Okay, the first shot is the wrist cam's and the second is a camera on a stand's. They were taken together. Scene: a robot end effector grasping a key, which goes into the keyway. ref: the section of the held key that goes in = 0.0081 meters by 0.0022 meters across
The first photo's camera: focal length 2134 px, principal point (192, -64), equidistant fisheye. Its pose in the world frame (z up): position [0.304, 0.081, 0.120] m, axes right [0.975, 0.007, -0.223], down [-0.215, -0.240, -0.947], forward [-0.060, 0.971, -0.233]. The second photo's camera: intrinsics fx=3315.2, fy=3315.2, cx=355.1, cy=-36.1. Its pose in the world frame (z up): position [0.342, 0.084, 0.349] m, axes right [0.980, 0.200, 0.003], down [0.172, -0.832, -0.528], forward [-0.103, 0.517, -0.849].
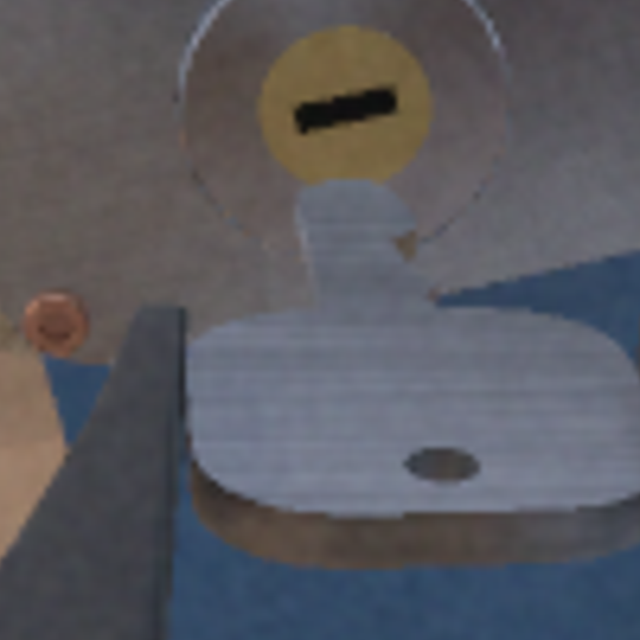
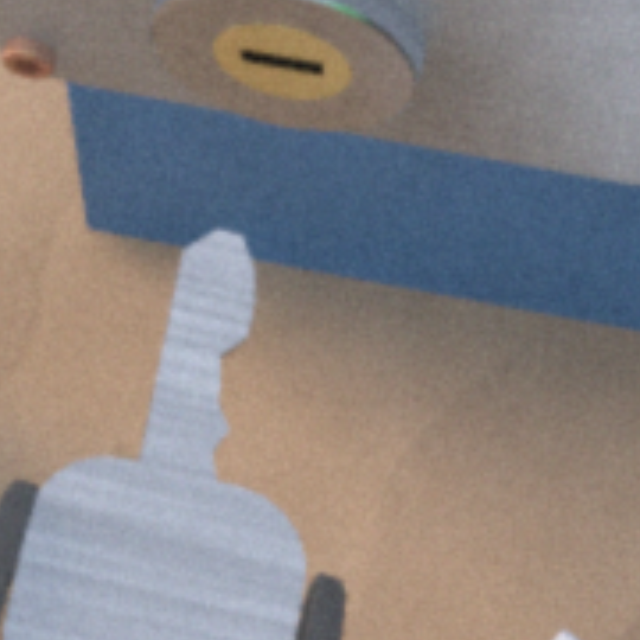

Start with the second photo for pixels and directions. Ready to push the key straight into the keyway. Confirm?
Not yet. Swing the key's tail end 2.6 degrees left, pivoting on its tip. Roll it 13.6 degrees counterclockwise, as seen from its tail end. Move the key 1 mm right and 1 mm to the far side. Then guide it straight in.
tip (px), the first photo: (348, 192)
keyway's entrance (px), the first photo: (345, 109)
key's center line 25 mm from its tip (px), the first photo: (391, 331)
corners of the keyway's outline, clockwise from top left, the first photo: (291, 106), (393, 83), (399, 112), (298, 134)
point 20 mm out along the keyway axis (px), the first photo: (362, 196)
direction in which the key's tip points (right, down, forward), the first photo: [-0.04, -0.23, 0.97]
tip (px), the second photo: (227, 236)
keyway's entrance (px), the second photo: (282, 62)
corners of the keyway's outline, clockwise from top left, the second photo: (240, 48), (323, 63), (324, 75), (241, 61)
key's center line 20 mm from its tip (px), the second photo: (189, 426)
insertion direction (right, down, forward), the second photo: [0.20, -0.83, 0.52]
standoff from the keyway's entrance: 21 mm
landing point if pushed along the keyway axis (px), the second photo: (273, 56)
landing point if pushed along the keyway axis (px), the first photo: (332, 102)
